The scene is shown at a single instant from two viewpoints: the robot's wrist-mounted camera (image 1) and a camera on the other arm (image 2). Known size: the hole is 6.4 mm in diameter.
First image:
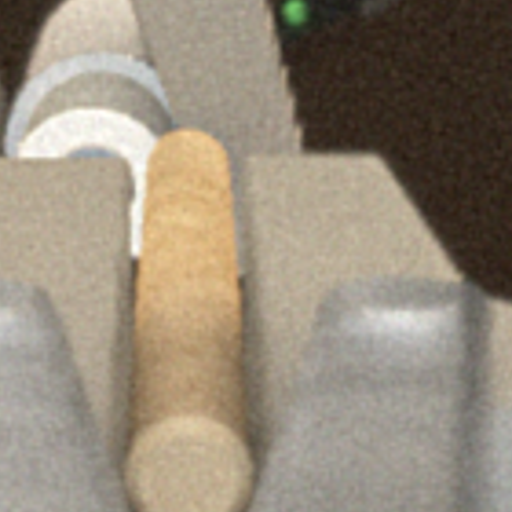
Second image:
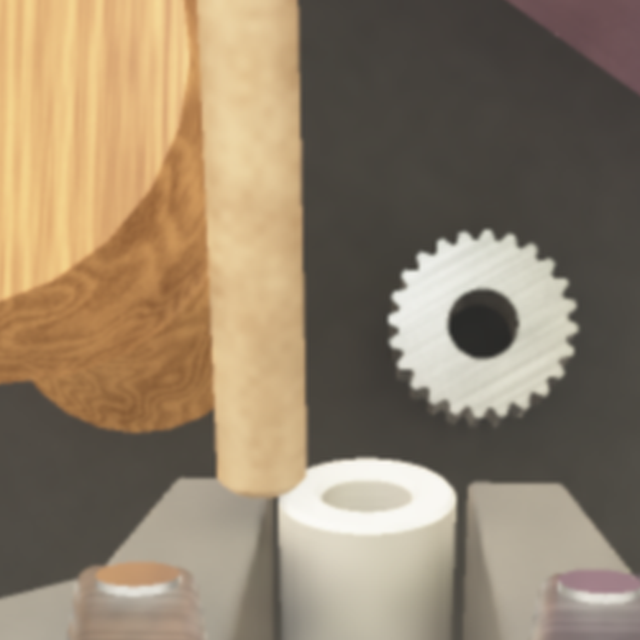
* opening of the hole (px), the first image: (91, 191)
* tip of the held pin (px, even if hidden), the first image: (187, 167)
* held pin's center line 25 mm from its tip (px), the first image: (187, 267)
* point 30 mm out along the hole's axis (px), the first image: (67, 314)
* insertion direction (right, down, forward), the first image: [0.01, -0.25, 0.97]
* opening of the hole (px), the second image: (367, 491)
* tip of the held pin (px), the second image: (262, 484)
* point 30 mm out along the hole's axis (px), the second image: (368, 42)
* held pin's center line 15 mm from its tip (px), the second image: (256, 274)
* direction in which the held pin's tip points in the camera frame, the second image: [0.00, 0.92, 0.40]
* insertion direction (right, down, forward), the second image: [-0.01, 0.91, 0.41]
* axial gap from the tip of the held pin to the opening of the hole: 0.2 mm
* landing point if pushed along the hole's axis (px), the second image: (262, 487)
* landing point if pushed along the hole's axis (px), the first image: (187, 167)
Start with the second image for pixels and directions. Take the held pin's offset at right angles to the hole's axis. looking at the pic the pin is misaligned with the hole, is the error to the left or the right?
to the left
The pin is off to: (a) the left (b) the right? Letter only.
a
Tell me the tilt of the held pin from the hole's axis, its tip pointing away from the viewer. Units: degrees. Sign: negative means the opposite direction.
-1
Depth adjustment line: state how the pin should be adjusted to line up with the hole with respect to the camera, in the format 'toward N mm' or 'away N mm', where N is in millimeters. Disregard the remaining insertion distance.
toward 0.9 mm
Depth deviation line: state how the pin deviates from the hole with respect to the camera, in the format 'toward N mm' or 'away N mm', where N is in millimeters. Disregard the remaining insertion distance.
away 0.9 mm
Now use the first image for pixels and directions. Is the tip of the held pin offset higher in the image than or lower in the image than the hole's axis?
higher
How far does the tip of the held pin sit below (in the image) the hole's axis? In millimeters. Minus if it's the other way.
-1.9
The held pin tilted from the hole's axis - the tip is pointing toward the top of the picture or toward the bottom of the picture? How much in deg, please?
1° up
